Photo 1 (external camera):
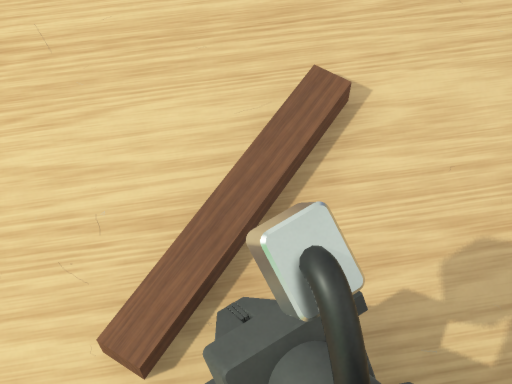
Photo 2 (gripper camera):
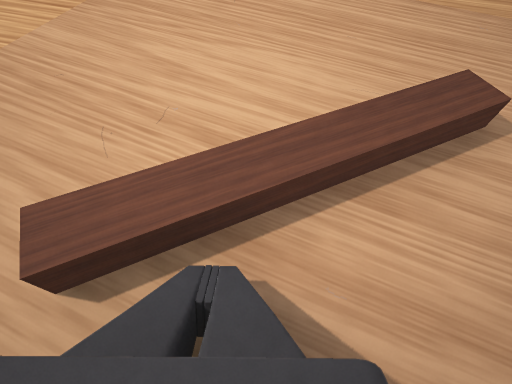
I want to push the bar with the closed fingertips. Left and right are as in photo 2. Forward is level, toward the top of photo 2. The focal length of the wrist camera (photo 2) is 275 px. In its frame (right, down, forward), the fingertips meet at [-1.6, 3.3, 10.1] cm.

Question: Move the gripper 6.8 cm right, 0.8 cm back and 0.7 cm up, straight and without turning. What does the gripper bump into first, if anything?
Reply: Nothing

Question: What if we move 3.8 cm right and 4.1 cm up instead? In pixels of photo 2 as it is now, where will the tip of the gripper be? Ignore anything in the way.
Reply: [351, 234]
